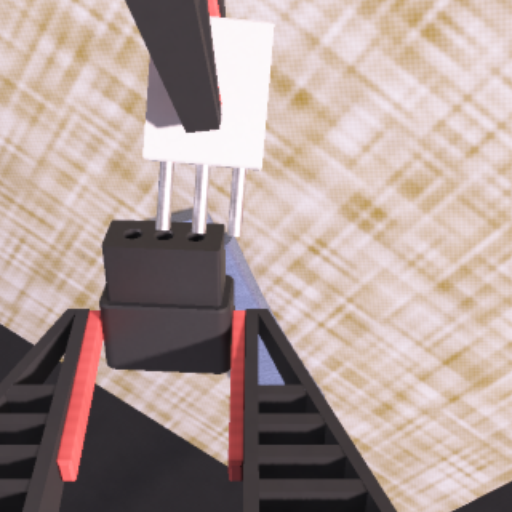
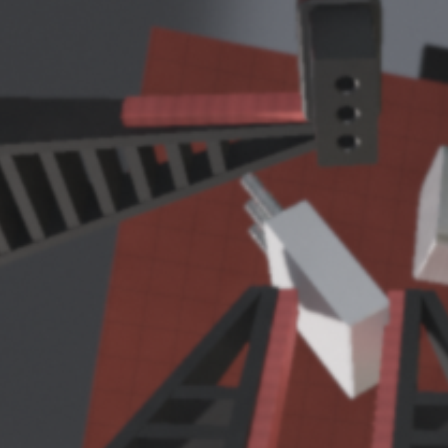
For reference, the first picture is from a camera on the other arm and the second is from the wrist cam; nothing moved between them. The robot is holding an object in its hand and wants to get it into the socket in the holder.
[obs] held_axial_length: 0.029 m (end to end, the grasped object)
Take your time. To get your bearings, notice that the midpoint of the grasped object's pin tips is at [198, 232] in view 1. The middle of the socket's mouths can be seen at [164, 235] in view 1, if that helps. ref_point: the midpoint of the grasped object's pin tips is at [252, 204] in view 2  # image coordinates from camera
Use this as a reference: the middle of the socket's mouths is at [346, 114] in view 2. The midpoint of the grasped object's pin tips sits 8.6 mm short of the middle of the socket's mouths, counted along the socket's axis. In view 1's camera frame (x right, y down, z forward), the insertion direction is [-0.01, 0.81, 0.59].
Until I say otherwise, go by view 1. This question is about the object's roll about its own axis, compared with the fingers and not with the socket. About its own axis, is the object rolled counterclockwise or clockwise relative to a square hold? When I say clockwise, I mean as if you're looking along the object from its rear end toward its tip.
clockwise
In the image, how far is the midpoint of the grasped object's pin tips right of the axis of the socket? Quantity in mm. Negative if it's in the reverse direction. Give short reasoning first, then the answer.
Tip at [198, 232], socket at [164, 235]
Gap along the axis ≈ 8.6 mm
Pushed straight in, it lands at [200, 283]
Its miss has a component of 33.4 px right
Scale that way ≈ 6.53 px/mm
Offset = 33.4 / 6.53 = 5.1 mm
So: 5.1
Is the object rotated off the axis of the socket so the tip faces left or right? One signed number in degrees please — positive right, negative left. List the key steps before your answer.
Tip at [198, 232]
20 mm back along its center line: [209, 87]
If it were straight, that would be at [193, 96]
The difference has a component of 19.0 px right
At about 7.54 px/mm, that's 19.0 / 7.54 = 2.5 mm
Its rear end leans asin(2.5 / 20) = 7° that way, so its tip points left
So: -7
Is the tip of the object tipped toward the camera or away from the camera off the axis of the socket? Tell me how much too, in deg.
toward, 28°
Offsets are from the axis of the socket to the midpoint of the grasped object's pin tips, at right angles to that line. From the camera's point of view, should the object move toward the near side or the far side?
Toward the far side.
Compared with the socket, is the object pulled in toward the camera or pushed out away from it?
Pulled in
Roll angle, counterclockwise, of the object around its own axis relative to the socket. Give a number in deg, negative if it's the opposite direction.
2
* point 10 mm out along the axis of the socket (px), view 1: [160, 178]
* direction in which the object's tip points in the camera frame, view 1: [-0.09, 0.99, 0.14]
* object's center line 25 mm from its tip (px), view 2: [353, 331]
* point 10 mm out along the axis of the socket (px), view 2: [352, 165]
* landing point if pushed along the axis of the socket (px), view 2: [250, 160]
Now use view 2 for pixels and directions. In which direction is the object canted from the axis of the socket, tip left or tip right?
left
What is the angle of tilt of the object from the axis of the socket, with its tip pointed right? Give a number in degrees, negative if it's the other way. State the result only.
-28
